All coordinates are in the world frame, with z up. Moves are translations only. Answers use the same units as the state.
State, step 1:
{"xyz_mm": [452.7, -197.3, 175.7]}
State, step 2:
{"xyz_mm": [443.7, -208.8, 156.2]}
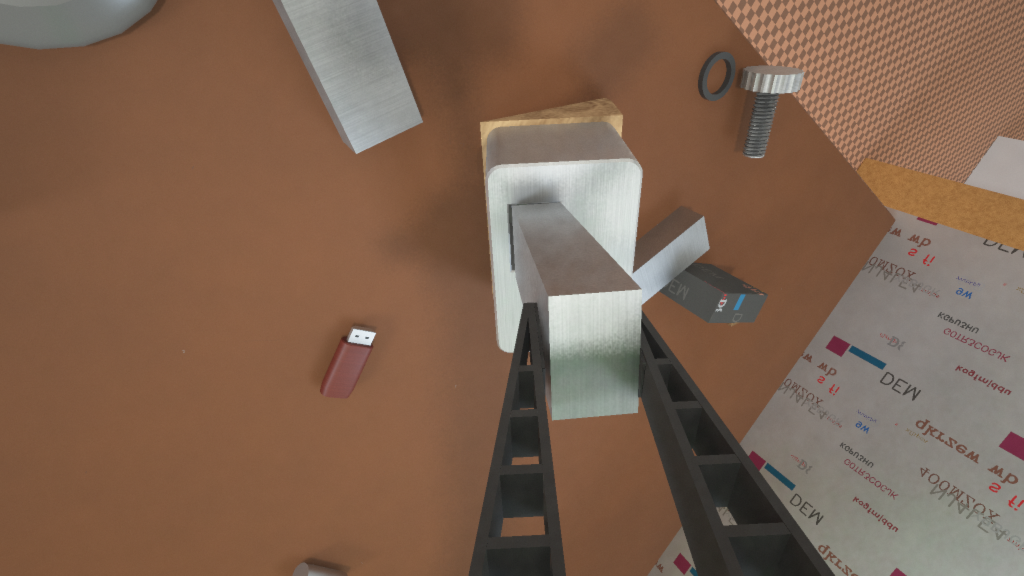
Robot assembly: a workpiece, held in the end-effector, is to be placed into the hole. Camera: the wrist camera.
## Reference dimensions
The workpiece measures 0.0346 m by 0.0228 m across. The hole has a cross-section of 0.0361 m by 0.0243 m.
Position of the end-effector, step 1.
[452.7, -197.3, 175.7]
